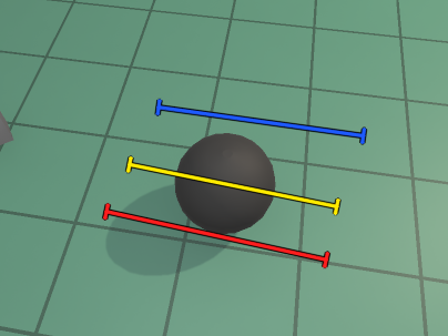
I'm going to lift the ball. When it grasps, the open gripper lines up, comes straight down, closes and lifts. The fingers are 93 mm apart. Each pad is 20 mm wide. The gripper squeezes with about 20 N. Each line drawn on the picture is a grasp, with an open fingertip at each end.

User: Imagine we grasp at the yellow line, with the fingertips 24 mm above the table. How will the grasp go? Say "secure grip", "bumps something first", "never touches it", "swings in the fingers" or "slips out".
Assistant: secure grip
